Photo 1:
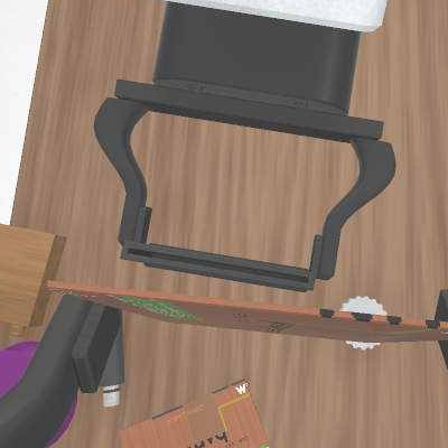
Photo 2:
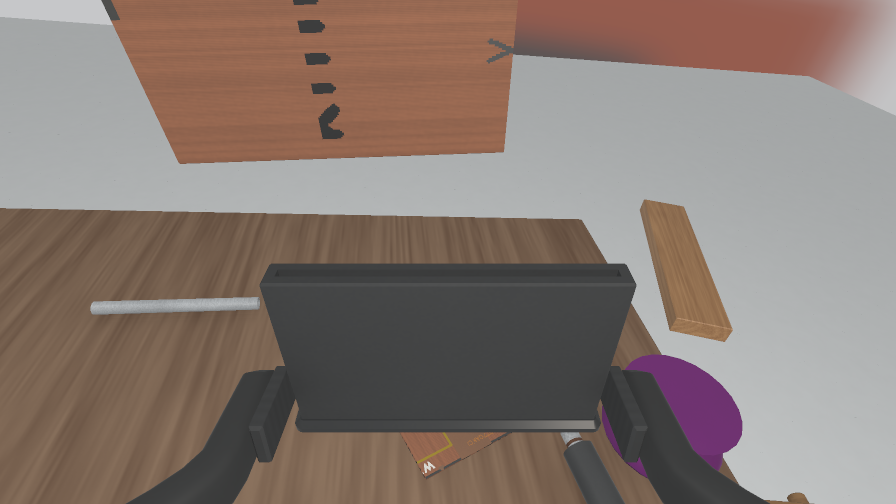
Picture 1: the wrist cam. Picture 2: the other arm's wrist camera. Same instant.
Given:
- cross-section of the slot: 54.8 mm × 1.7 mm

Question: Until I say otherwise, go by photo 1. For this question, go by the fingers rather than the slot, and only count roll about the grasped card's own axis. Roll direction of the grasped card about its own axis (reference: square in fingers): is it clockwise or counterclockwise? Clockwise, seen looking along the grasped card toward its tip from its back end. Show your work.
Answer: Across its tip, its midline runs from [172, 321] to [362, 340]
Square in the fingers, that would run from [171, 329] to [362, 331]
So it's rolled about 5° clockwise
Answer: clockwise
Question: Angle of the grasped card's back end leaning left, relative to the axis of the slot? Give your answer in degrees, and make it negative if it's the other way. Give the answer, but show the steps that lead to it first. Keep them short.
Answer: Tip at [267, 330]
50 mm back along its center line: [274, 322]
If it were straight, that would be at [267, 359]
The difference has a component of 6.6 px right
At about 5.68 px/mm, that's 6.6 / 5.68 = 1.2 mm
Its back end leans asin(1.2 / 50) = 1° that way, so its tip points left
Answer: -1
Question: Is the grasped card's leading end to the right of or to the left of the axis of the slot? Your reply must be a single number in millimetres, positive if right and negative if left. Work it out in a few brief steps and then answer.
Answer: Tip at [267, 330], slot at [217, 265]
Gap along the axis ≈ 12.9 mm
Pushed straight in, it lands at [267, 326]
Its miss has a component of 50.3 px right
Scale that way ≈ 3.38 px/mm
Offset = 50.3 / 3.38 = 14.9 mm
Answer: +14.9
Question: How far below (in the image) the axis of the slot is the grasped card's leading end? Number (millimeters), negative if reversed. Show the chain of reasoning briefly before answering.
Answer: Tip at [267, 330], slot at [217, 265]
Gap along the axis ≈ 12.9 mm
Pushed straight in, it lands at [267, 326]
Its miss has a component of 61.1 px toward the bottom of the picture
Scale that way ≈ 3.48 px/mm
Offset = 61.1 / 3.48 = 17.6 mm
Answer: +17.6
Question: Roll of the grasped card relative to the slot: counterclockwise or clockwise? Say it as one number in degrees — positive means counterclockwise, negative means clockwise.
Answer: +3
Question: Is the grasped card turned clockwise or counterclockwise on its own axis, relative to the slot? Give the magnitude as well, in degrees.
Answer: counterclockwise, 3°
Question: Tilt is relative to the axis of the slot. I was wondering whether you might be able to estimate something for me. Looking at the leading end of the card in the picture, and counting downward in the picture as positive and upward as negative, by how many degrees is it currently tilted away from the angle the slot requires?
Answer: +7°
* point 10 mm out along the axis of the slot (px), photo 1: [214, 264]
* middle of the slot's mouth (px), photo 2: [448, 273]
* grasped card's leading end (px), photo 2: [344, 157]
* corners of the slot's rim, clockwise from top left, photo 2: [281, 269], [614, 269], [617, 276], [278, 276]
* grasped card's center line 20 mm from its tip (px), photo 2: [321, 32]
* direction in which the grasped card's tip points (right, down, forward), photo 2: [0.00, 0.72, 0.69]
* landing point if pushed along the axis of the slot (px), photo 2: [353, 221]
